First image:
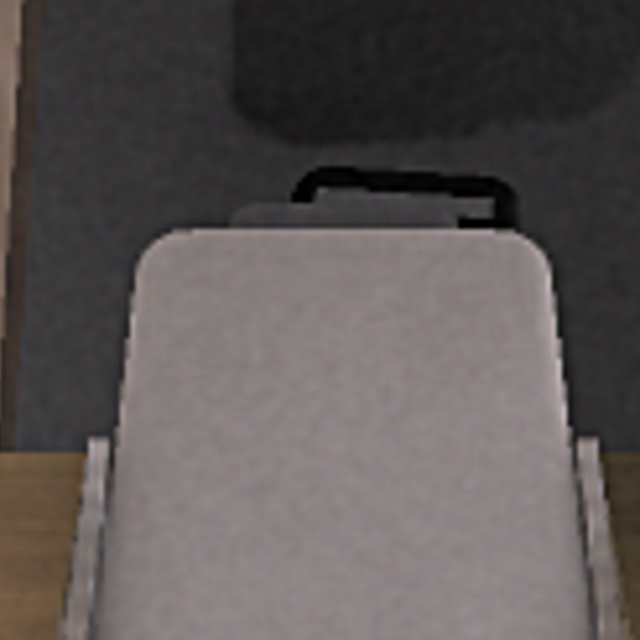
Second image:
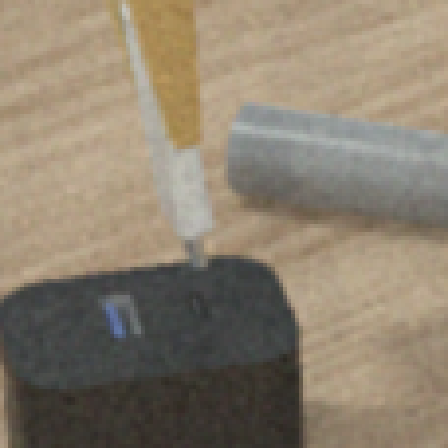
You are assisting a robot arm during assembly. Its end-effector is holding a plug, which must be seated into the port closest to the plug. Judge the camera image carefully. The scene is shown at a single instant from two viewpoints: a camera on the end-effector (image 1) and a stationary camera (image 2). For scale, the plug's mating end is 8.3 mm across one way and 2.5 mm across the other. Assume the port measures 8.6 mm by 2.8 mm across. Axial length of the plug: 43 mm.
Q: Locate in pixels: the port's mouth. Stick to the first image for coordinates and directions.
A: (406, 208)

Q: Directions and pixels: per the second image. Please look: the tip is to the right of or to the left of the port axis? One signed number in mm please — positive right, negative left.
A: 0.1

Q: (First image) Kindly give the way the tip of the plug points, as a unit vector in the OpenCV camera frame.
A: [0.00, -0.43, 0.90]

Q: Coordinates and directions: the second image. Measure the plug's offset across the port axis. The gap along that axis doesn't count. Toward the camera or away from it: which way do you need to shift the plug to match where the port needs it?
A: Toward

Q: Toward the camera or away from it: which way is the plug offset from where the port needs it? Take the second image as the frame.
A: Away

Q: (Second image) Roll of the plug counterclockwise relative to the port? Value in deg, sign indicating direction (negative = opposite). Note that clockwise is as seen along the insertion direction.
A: 5

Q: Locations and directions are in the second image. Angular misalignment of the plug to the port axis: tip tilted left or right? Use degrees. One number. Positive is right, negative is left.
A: 7

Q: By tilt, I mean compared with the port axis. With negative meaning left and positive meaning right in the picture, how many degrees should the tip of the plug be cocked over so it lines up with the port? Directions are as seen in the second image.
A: -7°

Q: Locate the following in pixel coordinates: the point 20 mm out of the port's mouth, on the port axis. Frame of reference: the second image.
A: (191, 195)

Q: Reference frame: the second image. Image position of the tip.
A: (195, 258)

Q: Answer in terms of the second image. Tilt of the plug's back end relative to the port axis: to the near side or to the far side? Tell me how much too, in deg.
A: 3° to the far side

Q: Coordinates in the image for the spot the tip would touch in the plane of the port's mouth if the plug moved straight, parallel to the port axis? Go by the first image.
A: (327, 188)

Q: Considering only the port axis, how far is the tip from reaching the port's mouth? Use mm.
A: 6.8 mm

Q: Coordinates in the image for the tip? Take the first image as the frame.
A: (343, 233)

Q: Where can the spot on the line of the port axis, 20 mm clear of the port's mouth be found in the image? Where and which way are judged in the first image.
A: (466, 357)

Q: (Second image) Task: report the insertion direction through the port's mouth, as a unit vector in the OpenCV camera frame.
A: [0.01, 0.83, 0.55]

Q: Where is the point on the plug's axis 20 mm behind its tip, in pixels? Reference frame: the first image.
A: (343, 458)

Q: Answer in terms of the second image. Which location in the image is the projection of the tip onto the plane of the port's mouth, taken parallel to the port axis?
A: (197, 294)

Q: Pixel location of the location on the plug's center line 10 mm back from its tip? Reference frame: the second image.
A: (184, 202)

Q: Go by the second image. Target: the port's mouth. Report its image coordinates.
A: (197, 304)

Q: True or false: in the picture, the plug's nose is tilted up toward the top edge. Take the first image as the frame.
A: True
